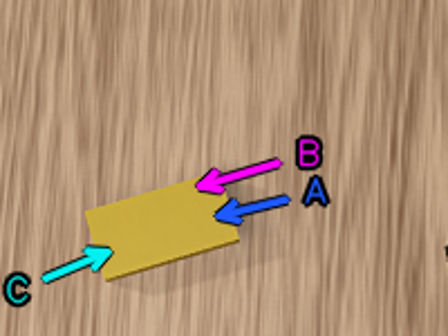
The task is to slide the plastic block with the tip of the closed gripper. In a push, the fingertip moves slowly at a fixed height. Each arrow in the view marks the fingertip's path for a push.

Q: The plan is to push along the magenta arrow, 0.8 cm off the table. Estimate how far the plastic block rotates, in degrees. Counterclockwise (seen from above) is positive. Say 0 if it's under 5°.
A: 11
